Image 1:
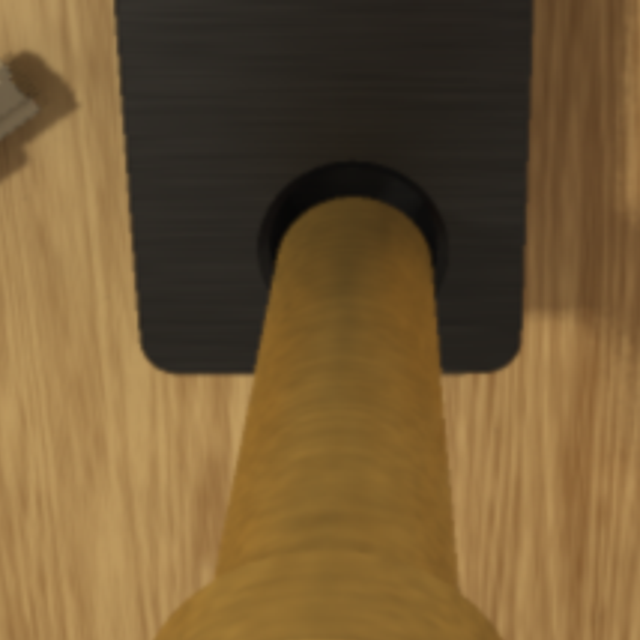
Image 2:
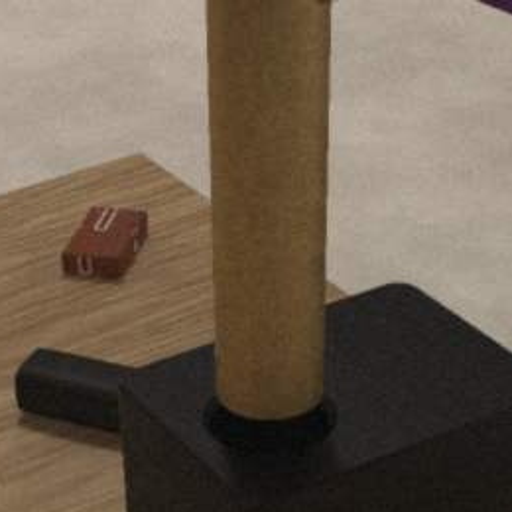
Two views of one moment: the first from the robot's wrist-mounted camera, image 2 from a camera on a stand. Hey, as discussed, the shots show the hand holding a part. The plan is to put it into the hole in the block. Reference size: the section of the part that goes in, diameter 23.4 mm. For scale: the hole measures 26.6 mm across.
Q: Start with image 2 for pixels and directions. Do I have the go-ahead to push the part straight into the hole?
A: Yes. It's lined up and straight, so slide it straight in.
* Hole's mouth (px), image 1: (353,251)
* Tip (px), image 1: (354,270)
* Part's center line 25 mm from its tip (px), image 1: (350,343)
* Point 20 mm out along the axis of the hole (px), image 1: (350,305)
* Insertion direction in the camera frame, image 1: [0.00, -0.34, 0.94]
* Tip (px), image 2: (269,389)
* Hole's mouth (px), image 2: (269,416)
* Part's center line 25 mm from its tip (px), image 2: (269,288)
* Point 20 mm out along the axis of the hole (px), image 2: (269,337)
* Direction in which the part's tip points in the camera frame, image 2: [0.03, 0.77, 0.63]
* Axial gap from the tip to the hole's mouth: 7.0 mm
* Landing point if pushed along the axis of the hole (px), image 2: (269,416)
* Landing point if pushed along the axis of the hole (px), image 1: (355,252)
